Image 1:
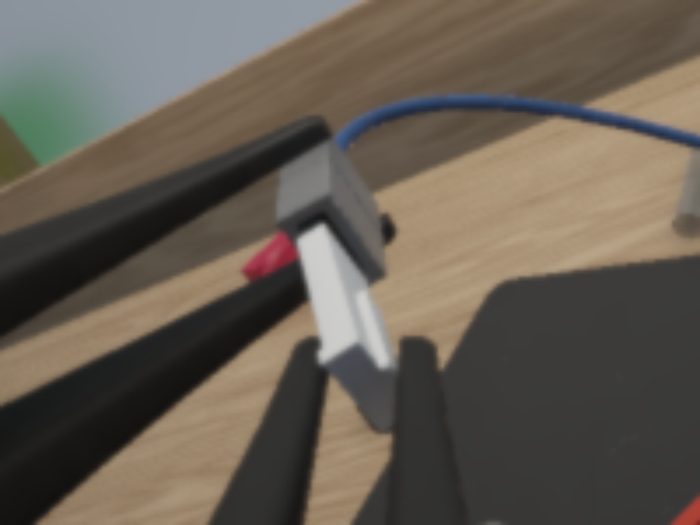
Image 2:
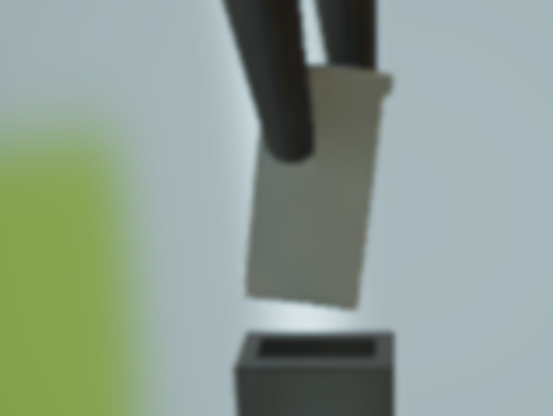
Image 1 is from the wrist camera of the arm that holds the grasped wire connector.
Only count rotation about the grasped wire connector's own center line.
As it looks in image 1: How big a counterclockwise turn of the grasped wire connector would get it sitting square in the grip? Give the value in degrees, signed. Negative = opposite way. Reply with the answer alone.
-27

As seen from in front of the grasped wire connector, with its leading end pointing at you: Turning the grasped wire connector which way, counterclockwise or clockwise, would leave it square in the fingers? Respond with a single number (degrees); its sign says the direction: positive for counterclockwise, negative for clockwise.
27
